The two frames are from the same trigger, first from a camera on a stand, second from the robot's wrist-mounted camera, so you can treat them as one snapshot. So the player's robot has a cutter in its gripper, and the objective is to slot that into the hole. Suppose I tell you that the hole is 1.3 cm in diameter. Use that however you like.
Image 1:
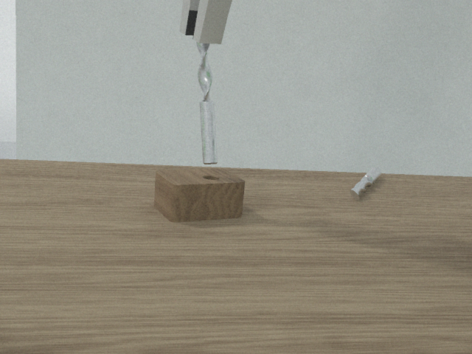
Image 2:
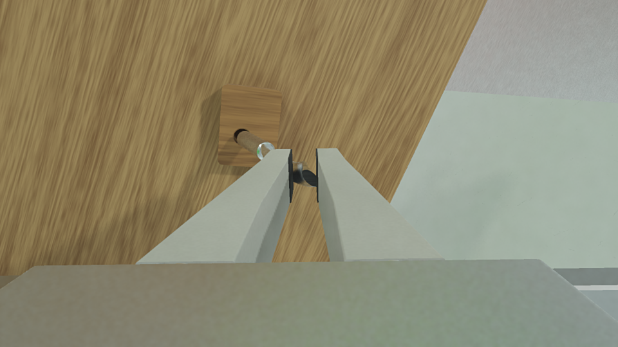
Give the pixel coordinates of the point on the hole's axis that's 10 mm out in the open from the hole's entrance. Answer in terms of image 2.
(242, 139)
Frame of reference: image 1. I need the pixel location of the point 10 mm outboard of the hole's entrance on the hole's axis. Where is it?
(212, 165)
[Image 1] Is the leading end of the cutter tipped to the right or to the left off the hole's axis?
right
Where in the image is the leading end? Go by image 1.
(210, 164)
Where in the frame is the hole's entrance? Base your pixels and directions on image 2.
(242, 137)
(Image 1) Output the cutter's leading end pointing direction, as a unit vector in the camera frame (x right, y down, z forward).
[0.06, 1.00, 0.04]
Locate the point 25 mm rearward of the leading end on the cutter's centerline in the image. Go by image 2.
(254, 144)
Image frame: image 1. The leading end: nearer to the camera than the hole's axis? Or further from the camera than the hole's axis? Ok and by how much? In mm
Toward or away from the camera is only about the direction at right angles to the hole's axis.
1.1 mm further
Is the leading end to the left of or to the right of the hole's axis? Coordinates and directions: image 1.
left
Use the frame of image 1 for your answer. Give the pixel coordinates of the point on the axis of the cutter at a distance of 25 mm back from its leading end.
(208, 133)
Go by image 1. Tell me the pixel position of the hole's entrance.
(211, 177)
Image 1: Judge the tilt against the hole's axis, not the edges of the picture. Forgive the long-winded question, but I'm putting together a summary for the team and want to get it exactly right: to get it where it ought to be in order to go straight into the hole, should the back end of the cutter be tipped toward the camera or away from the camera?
Toward
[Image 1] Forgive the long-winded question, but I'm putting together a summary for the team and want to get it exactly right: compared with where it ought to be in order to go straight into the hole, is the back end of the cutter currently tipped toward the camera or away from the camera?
Away
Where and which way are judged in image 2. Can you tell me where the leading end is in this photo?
(244, 138)
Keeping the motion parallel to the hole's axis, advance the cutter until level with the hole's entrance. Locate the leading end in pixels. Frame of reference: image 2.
(244, 136)
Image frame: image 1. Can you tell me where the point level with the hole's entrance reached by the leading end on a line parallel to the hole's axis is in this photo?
(209, 177)
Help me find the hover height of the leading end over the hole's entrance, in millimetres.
10.7
